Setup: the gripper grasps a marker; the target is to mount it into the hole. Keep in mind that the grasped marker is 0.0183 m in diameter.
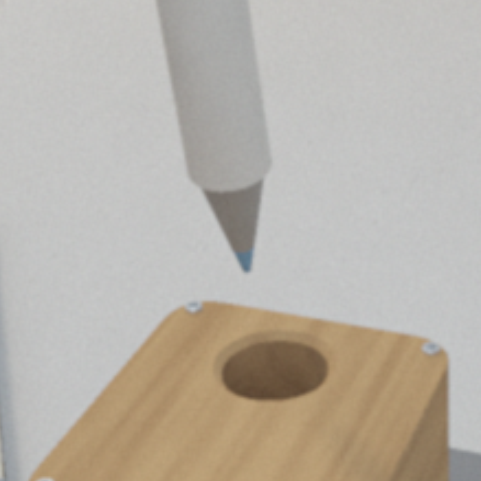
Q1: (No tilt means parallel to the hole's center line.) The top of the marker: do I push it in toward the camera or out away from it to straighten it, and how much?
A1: Out away from the camera, 8 degrees
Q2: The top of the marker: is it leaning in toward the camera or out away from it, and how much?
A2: In toward the camera, 8 degrees
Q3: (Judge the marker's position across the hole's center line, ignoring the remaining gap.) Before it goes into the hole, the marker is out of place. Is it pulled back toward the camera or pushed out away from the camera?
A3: Pushed out
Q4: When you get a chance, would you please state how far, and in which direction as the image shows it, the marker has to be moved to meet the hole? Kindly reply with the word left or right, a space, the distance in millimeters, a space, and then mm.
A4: right 5.1 mm
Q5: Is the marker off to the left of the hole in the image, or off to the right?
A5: It's off to the left.
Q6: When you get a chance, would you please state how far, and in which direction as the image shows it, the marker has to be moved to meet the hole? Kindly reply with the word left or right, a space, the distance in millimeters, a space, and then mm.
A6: right 5.1 mm
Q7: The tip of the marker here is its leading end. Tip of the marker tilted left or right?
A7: Right
